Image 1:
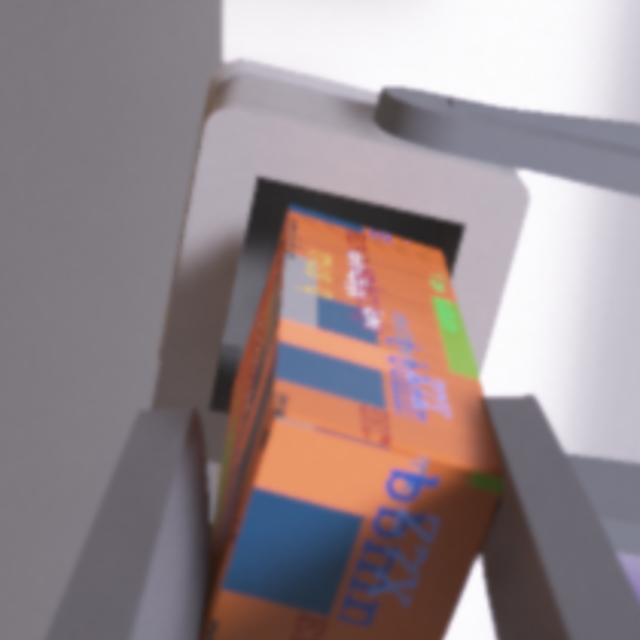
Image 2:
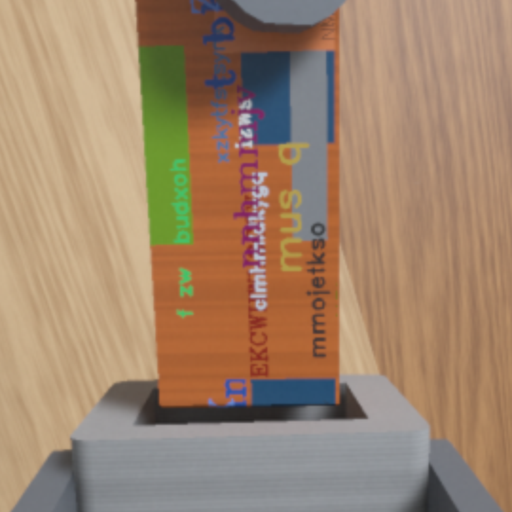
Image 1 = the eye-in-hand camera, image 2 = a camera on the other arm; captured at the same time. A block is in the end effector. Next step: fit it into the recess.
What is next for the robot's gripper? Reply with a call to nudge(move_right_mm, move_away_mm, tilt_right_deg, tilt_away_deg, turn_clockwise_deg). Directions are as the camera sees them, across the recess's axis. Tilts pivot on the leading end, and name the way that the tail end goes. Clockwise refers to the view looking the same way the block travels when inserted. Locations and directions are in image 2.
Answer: nudge(-0.5, 0.0, 0, 0, -5)
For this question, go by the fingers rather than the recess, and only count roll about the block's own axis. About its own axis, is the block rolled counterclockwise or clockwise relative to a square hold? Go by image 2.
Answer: Clockwise
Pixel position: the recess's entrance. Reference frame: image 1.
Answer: (334, 319)
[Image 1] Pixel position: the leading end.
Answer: (336, 317)
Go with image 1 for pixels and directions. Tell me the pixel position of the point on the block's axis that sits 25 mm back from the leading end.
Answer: (339, 399)
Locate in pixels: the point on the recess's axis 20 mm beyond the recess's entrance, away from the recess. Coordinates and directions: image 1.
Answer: (337, 381)
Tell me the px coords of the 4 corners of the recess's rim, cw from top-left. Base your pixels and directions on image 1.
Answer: (257, 175), (466, 224), (405, 449), (208, 410)
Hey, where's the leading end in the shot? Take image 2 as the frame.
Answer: (254, 393)
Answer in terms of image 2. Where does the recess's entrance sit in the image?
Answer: (250, 401)
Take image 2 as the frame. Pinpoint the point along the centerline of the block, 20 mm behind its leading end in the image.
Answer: (249, 238)
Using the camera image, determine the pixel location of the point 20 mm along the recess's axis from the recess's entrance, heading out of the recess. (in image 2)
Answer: (246, 247)
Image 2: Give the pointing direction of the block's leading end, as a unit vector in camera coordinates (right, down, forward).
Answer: [0.02, 0.96, 0.27]
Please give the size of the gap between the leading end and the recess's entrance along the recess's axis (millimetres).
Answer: 1
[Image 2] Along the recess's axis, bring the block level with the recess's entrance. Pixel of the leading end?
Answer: (254, 401)
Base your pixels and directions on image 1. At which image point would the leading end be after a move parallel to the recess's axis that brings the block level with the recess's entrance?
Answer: (336, 314)
